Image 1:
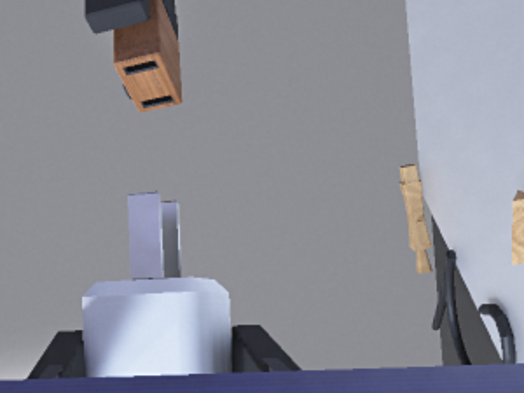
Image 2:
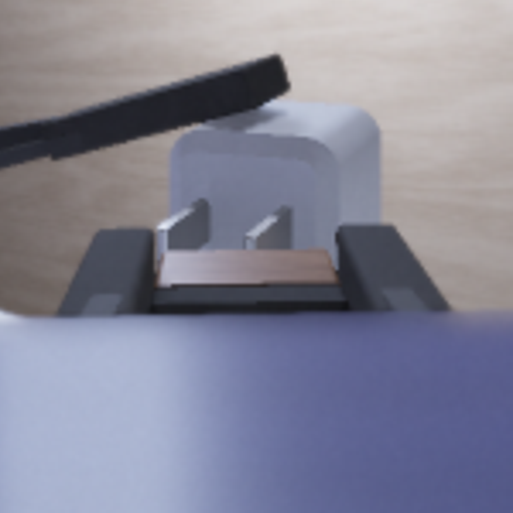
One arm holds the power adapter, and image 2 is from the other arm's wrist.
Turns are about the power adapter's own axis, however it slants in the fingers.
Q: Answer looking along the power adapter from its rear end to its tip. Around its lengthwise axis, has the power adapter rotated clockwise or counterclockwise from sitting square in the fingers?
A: Counterclockwise

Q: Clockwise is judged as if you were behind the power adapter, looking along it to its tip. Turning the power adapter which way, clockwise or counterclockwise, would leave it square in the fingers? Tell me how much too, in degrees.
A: 18.3° clockwise

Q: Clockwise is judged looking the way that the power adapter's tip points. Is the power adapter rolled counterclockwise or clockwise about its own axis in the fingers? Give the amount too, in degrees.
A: 18.3° counterclockwise

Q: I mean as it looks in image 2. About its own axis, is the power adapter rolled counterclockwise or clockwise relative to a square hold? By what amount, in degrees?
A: 18.3° clockwise
